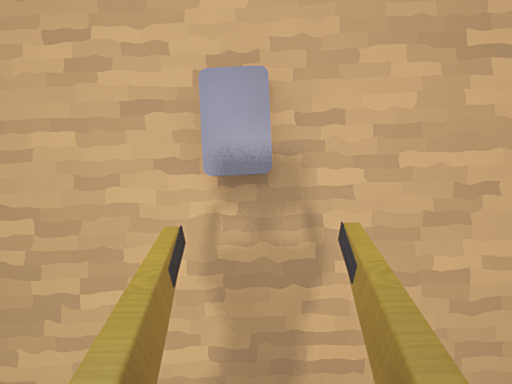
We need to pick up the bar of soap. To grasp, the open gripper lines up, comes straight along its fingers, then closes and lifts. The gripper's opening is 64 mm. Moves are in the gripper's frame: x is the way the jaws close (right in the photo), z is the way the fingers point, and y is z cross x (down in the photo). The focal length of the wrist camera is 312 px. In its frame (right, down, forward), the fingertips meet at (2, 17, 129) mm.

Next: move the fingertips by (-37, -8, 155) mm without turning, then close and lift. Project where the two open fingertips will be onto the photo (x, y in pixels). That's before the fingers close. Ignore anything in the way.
(171, 93) and (251, 90)

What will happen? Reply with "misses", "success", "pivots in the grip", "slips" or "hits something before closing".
hits something before closing

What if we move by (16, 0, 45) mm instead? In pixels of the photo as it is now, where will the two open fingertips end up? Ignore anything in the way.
(229, 173) and (350, 170)

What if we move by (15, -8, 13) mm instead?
(222, 198) and (371, 194)

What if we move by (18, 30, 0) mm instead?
(233, 280) and (370, 277)

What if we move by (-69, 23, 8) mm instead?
(51, 261) and (183, 258)

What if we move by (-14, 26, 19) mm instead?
(171, 245) and (296, 242)

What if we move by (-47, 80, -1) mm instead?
(123, 339) and (237, 338)

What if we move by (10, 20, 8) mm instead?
(216, 253) and (352, 250)

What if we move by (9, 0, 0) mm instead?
(206, 233) and (361, 230)
